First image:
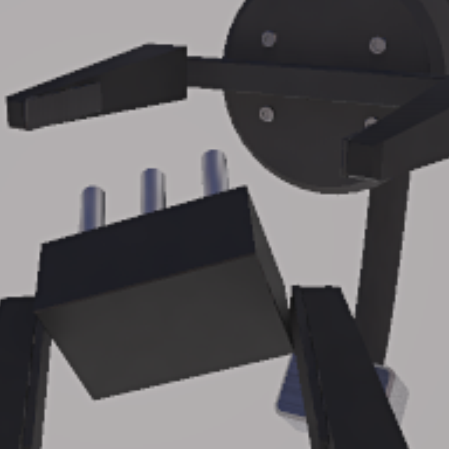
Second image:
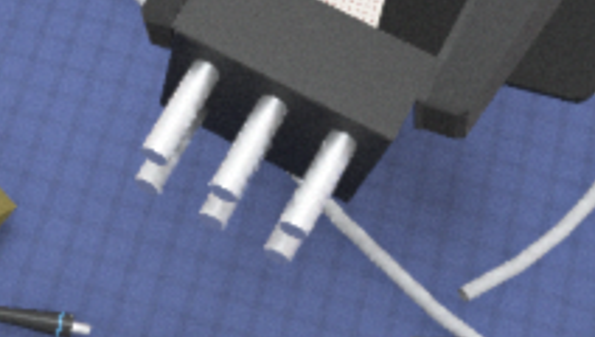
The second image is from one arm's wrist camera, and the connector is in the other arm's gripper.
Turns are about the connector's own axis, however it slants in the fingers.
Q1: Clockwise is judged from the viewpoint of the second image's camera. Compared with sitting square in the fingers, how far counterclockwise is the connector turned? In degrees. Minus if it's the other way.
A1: -18.0

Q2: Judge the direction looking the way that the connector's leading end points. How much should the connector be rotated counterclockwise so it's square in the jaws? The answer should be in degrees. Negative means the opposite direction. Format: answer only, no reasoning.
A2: -18.0

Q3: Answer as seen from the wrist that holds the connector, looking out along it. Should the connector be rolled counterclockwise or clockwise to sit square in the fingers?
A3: clockwise

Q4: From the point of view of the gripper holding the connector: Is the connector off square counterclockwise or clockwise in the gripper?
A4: counterclockwise
